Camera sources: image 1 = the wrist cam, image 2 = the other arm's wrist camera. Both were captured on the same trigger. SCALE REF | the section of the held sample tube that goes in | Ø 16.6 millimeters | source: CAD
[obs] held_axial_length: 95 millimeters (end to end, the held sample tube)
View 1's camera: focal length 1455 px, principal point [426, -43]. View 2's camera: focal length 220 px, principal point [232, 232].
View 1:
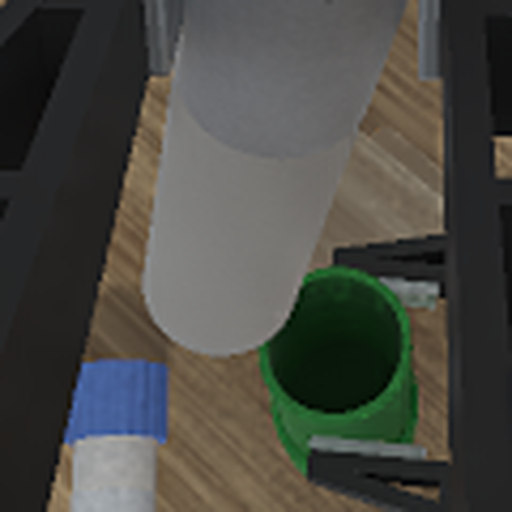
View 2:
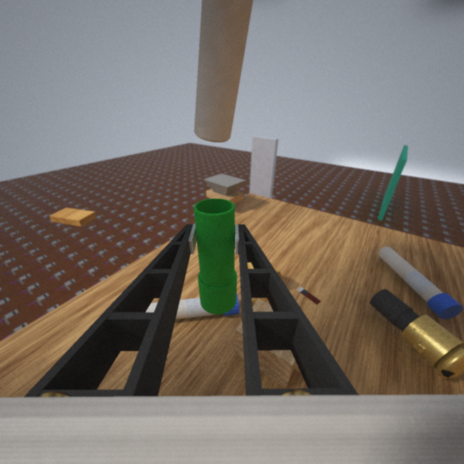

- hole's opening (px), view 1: [334, 343]
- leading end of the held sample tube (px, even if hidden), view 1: [219, 284]
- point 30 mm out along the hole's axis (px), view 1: [325, 288]
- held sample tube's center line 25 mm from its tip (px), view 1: [245, 184]
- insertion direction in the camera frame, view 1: [-0.02, 0.44, 0.90]
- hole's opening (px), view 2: [214, 205]
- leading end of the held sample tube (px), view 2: [212, 136]
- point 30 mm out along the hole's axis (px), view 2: [211, 138]
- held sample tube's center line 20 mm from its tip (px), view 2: [218, 84]
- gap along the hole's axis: 29.4 mm
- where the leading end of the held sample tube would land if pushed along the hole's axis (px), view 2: [214, 196]
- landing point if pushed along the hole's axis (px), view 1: [244, 338]

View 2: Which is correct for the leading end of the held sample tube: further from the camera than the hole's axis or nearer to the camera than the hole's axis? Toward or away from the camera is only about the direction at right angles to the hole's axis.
further

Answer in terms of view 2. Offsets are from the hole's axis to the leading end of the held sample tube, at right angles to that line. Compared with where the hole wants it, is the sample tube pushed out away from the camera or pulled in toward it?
Pushed out

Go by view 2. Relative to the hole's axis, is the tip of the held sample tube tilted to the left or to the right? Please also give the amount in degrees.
9° left

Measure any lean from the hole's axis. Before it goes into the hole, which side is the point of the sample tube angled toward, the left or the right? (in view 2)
It's angled toward the left.

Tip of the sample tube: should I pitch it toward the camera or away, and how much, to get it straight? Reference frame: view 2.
Toward, 11°

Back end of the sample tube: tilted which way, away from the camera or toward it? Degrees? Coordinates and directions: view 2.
Toward the camera, 11°
